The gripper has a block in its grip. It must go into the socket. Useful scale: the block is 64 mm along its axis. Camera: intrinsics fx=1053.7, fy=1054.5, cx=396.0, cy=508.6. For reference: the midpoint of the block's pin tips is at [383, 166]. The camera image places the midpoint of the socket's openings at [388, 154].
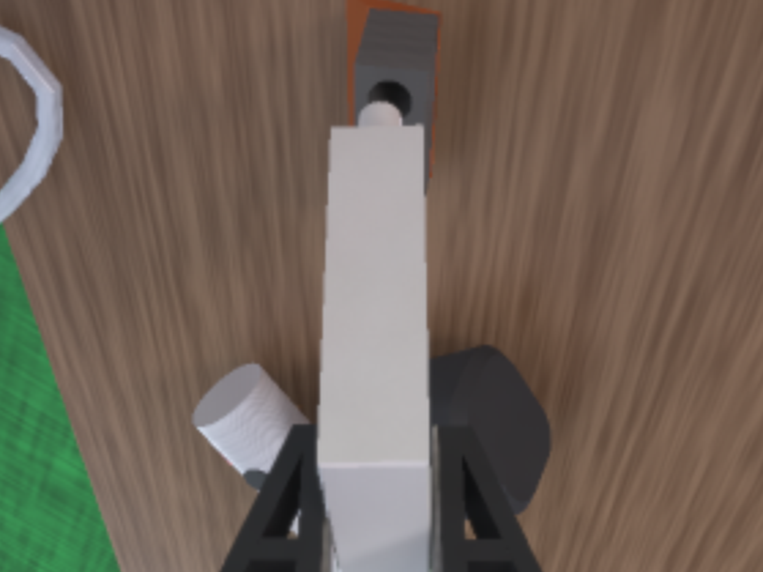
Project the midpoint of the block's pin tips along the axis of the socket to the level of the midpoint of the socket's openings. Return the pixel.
[388, 142]
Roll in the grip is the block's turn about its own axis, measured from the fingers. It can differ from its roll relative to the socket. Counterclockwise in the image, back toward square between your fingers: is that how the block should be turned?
No
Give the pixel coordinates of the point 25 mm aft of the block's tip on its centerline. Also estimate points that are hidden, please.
[382, 292]
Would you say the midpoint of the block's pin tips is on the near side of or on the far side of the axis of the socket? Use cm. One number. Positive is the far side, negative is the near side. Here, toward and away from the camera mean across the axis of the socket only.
-0.22
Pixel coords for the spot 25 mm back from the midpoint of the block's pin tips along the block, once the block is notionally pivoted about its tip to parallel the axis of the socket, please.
[358, 276]
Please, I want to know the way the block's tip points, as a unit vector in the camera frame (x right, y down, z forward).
[0.00, -0.87, 0.49]
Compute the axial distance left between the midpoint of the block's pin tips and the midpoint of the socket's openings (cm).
0.62
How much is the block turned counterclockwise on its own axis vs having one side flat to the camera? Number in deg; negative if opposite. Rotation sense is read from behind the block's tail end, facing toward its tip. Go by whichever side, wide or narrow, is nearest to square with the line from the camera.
3
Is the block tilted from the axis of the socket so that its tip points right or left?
left
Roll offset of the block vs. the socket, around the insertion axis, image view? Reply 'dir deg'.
ccw 3
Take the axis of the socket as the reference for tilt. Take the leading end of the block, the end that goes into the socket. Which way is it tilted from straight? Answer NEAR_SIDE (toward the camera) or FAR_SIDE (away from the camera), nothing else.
NEAR_SIDE
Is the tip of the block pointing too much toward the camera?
Yes
